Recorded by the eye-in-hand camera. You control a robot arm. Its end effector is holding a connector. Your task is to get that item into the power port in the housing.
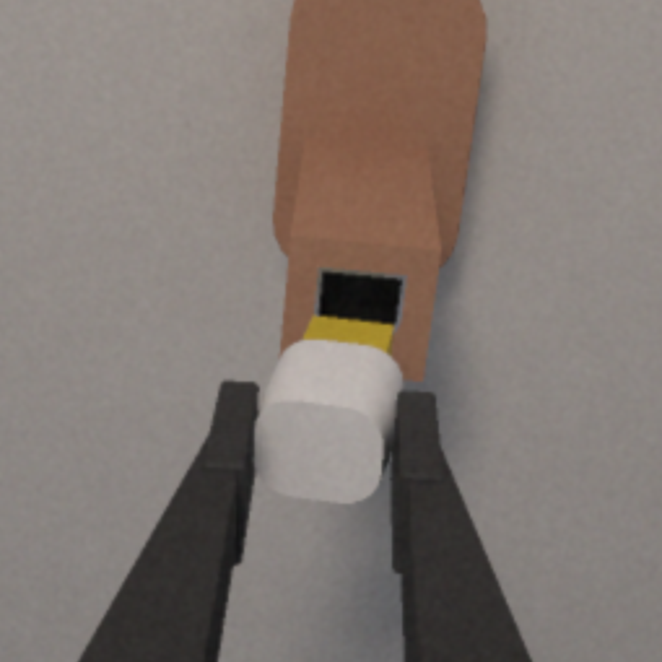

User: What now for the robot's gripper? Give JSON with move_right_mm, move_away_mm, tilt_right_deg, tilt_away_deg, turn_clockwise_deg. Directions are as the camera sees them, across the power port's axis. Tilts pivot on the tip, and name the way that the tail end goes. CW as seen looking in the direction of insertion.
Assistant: {"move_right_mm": 1.0, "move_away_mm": -2.2, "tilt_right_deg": 8, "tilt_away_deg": 1, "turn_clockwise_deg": 2}
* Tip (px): (351, 355)
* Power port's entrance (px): (358, 310)
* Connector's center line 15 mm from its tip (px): (334, 403)
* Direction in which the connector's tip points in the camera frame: [0.14, -0.33, 0.93]
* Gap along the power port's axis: 0.0115 m
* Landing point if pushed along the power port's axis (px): (352, 322)
